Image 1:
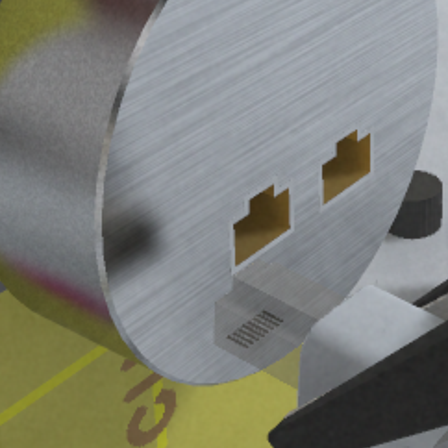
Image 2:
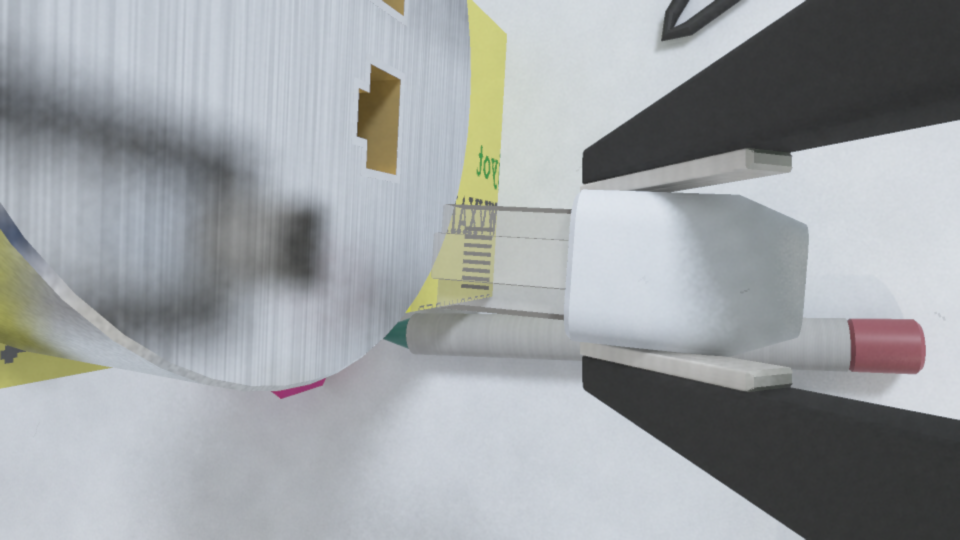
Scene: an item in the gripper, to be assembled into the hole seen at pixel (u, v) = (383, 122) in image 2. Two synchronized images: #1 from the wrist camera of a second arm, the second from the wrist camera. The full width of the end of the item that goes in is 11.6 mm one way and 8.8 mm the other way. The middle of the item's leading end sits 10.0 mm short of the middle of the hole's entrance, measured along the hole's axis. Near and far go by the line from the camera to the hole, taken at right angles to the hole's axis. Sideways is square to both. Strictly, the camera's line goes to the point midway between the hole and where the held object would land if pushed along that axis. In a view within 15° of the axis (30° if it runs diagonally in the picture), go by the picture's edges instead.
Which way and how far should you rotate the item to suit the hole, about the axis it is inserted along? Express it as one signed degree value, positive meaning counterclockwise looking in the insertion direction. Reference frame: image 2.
+2°
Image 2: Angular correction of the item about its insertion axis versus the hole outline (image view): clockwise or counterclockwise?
counterclockwise
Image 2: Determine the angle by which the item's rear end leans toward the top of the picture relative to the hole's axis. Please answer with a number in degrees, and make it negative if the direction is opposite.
-1
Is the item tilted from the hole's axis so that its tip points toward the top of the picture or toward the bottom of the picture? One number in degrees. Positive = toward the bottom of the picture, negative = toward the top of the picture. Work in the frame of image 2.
-1
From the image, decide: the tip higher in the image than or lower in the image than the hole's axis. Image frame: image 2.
Lower
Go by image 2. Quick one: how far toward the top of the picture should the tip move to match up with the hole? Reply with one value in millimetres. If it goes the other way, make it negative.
15.7
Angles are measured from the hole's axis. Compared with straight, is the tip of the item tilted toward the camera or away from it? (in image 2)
The tip is tilted 4° toward the camera.
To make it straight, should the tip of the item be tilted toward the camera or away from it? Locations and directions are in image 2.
The tip should be tilted 4° away from the camera.
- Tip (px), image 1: [243, 301]
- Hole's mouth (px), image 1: [262, 226]
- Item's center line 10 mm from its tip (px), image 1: [303, 333]
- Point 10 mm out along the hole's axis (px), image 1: [318, 249]
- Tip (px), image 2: [449, 256]
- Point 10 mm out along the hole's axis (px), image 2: [458, 120]
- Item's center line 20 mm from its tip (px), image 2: [625, 268]
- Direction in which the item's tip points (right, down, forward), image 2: [-0.95, -0.07, 0.31]
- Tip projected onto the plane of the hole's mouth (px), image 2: [375, 251]
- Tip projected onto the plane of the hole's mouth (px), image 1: [185, 276]
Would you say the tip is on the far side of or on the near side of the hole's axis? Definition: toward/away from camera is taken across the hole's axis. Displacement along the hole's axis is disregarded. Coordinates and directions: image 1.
Near side
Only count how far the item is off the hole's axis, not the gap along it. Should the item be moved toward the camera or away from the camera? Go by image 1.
away from the camera
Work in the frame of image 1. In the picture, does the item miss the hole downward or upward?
It misses downward in the picture.
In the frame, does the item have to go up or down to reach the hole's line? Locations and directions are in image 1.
It has to go up in the frame.
